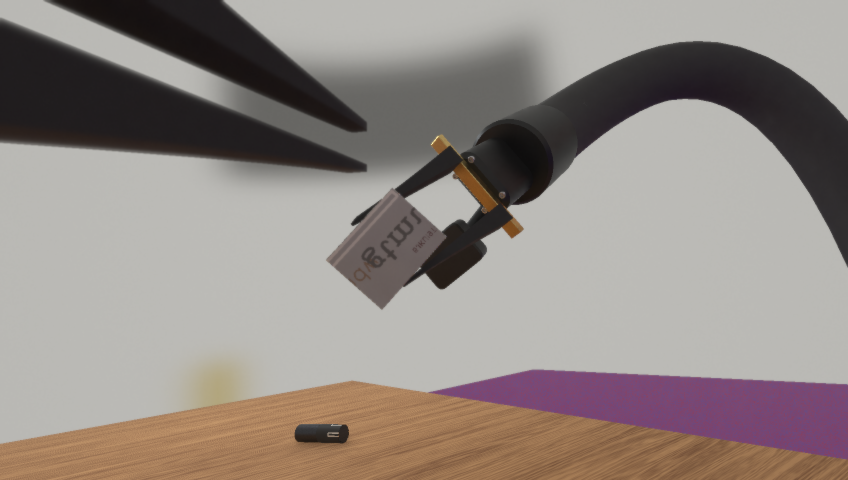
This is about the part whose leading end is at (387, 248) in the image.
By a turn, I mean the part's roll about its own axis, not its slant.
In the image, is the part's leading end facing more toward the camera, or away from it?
Toward
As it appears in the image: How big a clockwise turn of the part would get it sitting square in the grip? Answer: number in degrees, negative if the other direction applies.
+8
